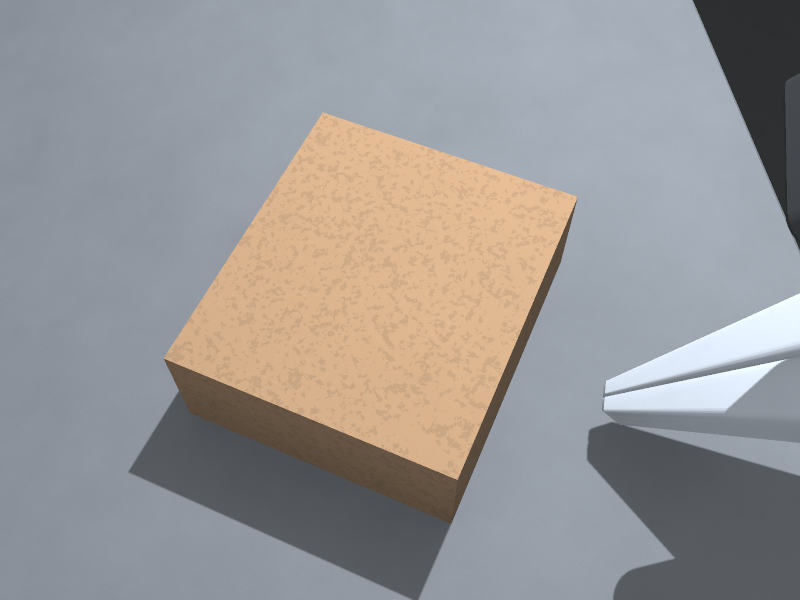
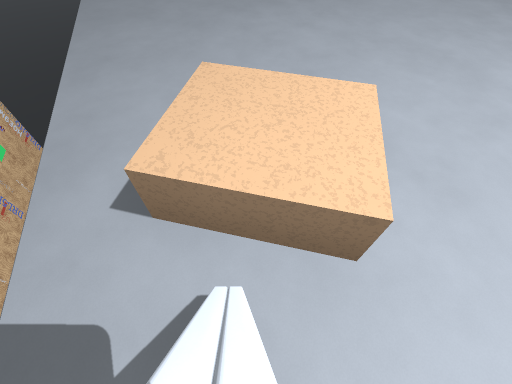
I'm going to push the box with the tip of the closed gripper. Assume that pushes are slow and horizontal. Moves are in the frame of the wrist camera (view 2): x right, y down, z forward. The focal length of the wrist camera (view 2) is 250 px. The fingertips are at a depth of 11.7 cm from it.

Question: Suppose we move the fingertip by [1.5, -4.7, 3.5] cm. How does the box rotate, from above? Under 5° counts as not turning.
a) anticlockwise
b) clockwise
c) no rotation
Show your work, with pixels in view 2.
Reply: The push goes from [228, 296] to [259, 195].
In view 2, it goes mostly up.
The center of mass is at [269, 148]. Projected to the push's height, it's at [268, 156].
The push's line passes through the center of mass.
Pushing up, through the center of mass, slides it with almost no turn.
Answer: c

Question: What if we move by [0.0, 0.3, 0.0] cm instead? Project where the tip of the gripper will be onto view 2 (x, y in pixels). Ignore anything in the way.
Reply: [228, 302]

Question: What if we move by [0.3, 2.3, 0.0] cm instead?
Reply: [234, 346]

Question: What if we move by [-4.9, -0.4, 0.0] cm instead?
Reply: [124, 288]

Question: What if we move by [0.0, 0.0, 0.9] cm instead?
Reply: [230, 289]

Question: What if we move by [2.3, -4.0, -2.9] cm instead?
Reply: [284, 217]

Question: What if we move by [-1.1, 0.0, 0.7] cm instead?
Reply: [207, 291]
